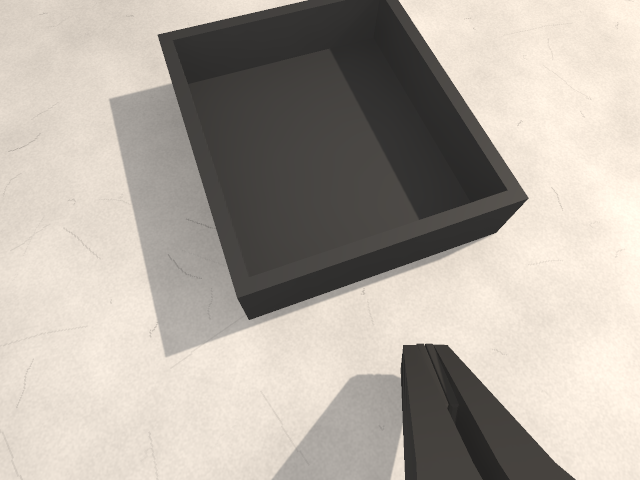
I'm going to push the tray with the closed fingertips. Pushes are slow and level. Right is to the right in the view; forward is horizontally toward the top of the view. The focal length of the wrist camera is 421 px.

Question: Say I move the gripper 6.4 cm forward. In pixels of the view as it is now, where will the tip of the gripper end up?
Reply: (400, 145)

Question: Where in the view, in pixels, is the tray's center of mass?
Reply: (324, 140)

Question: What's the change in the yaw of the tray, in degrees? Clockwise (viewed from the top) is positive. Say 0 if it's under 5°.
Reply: -19
